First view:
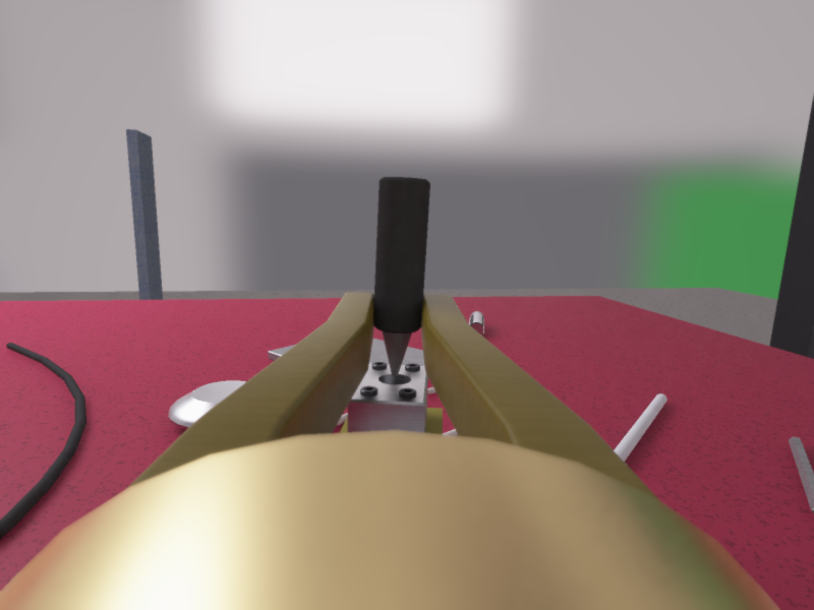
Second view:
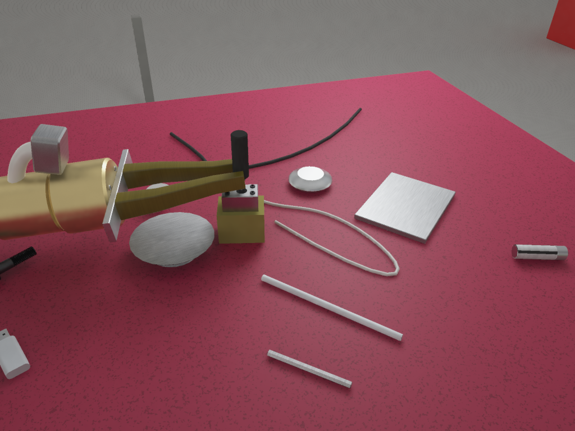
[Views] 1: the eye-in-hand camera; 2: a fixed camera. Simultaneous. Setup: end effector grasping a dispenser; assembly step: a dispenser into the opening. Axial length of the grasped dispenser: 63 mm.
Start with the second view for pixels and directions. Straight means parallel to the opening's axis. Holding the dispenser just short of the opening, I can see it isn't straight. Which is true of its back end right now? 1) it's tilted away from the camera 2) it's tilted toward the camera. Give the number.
2

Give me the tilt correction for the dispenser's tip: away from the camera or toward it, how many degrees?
Toward the camera, 2°

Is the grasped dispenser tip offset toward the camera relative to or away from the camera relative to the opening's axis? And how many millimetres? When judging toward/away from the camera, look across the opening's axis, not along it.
Away, 0.1 mm
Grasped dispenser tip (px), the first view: (394, 375)
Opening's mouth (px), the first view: (394, 379)
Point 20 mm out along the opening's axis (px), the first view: (396, 320)
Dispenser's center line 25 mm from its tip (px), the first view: (398, 300)
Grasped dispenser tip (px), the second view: (241, 189)
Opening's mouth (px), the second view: (241, 190)
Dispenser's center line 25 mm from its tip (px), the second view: (240, 168)
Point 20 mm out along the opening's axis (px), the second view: (240, 173)
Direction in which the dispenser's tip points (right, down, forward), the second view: [-0.02, 0.78, 0.62]
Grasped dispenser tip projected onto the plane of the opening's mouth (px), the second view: (241, 190)
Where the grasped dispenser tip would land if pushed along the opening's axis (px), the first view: (394, 379)
